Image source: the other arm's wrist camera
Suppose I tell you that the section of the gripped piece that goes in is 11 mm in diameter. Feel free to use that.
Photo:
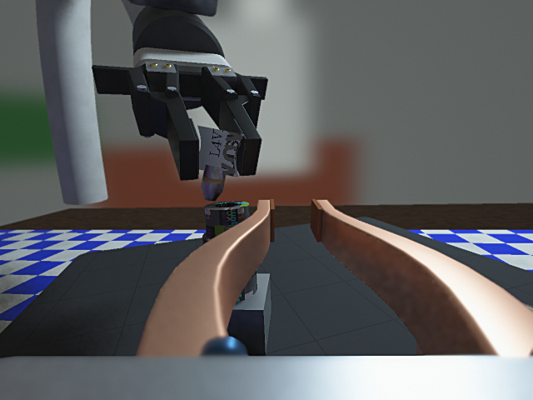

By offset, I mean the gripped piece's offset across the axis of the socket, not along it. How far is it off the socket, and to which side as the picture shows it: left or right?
8.1 mm to the left

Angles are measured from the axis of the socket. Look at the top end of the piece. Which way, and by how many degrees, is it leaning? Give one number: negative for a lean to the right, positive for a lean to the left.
-14°

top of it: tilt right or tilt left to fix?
left
